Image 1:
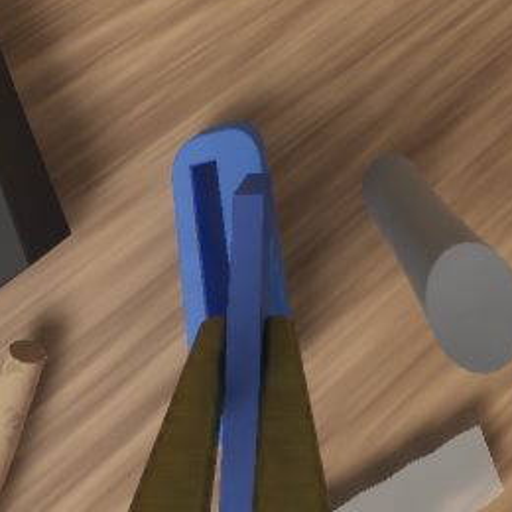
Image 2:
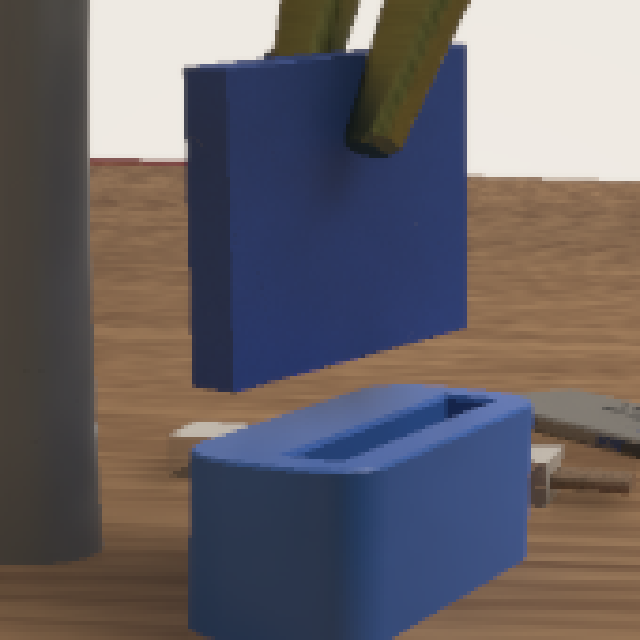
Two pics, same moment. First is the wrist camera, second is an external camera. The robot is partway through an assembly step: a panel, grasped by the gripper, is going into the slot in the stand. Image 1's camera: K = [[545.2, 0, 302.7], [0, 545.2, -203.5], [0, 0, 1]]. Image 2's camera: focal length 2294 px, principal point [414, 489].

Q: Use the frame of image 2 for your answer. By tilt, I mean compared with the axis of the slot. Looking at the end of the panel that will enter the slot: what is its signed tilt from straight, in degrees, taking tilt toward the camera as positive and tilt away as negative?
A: -2.8°
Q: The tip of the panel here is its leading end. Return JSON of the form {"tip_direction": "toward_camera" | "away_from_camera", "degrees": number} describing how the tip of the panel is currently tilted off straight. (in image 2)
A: {"tip_direction": "away_from_camera", "degrees": 2.8}
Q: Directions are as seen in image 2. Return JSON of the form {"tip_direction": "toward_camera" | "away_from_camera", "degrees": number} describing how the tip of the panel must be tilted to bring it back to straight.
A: {"tip_direction": "toward_camera", "degrees": 2.8}
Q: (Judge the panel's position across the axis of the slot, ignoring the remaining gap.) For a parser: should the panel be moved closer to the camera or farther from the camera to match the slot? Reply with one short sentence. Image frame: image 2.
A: It should be moved closer to the camera.
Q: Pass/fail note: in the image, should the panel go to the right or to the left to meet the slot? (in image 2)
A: To the right
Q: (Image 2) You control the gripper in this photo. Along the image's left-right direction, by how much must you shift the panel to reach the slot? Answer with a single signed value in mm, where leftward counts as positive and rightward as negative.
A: -7.8 mm
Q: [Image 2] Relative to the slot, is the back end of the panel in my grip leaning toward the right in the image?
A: No
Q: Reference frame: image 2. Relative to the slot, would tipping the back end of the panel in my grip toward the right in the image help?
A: Yes
